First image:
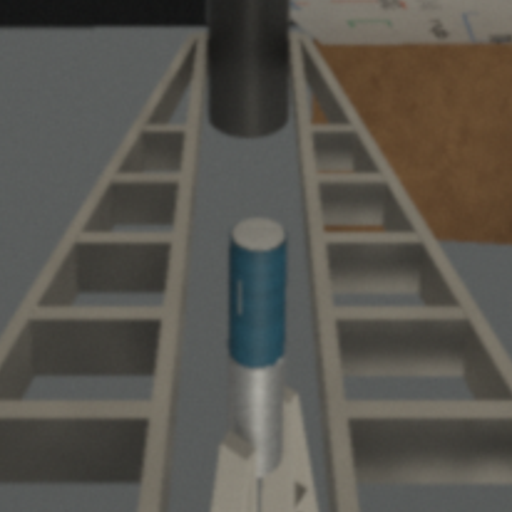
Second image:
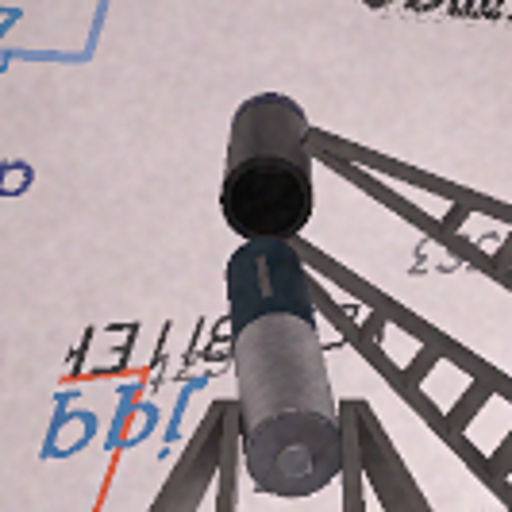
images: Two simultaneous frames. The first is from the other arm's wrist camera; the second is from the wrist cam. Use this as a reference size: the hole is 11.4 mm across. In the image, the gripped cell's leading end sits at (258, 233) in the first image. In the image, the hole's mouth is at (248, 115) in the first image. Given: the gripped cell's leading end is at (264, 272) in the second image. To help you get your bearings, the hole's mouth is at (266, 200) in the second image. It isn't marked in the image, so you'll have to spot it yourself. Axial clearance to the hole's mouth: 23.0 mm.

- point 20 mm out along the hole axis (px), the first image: (248, 214)
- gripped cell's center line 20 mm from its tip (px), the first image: (256, 335)
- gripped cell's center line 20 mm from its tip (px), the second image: (276, 343)
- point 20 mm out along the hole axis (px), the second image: (264, 248)
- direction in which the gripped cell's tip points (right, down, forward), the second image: [-0.07, -0.25, 0.97]
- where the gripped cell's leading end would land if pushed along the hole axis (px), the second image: (266, 213)
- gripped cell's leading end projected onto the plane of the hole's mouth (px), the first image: (258, 118)
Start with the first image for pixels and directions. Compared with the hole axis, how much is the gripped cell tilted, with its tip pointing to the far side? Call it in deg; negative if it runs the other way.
6
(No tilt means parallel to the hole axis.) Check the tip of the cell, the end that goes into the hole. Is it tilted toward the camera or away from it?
Away from it
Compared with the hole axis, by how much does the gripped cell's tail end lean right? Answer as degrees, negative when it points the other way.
-1
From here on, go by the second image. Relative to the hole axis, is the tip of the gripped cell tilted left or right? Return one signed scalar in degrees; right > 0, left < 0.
-5
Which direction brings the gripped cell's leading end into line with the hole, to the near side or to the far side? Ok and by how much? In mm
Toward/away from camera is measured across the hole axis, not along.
2.2 mm to the near side
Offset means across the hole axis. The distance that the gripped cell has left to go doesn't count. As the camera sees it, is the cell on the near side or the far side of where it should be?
the far side
